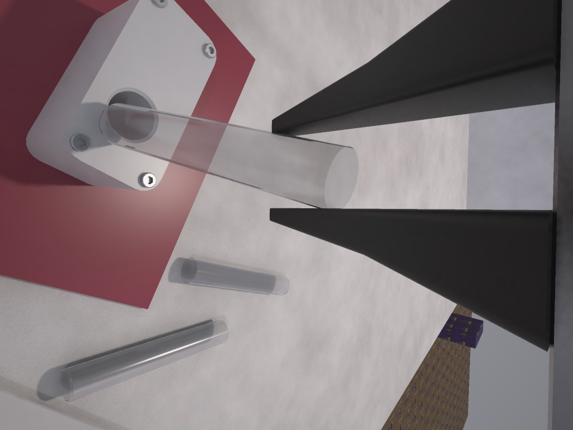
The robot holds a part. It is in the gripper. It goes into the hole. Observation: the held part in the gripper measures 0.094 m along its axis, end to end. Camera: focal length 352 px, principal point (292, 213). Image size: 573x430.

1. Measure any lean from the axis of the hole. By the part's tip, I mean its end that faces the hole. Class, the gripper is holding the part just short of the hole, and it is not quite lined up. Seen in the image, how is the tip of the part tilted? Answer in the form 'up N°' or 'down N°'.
up 11°
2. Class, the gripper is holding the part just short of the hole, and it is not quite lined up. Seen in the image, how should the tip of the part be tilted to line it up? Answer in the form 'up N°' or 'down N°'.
down 11°
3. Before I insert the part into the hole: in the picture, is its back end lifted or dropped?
Dropped
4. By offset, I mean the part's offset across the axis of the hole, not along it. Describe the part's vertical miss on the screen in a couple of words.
Too far down
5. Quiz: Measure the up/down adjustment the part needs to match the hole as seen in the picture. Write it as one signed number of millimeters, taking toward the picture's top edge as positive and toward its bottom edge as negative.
+2.4 mm
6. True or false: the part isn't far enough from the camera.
True
